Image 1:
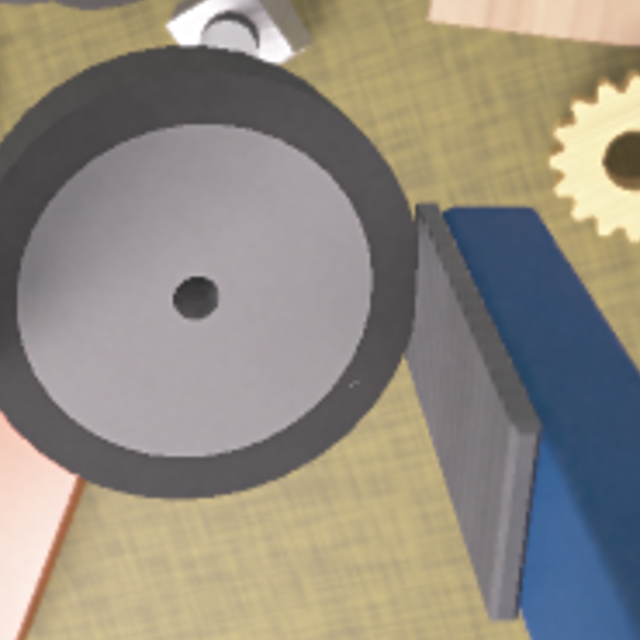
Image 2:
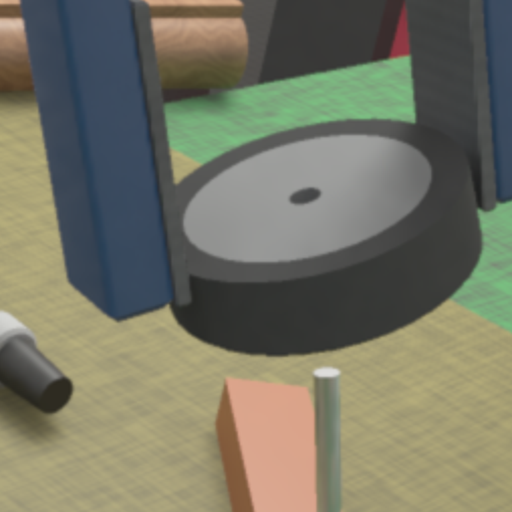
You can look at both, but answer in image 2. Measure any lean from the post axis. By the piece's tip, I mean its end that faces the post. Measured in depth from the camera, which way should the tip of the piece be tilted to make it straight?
Toward the camera
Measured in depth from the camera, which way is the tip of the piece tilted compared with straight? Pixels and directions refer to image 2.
Away from the camera
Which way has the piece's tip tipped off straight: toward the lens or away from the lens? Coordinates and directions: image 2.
Away from the lens, by 12°.
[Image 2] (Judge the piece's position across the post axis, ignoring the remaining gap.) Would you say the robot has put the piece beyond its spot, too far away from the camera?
No
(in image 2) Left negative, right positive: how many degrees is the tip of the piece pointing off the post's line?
11°
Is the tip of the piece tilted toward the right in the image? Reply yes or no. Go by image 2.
yes
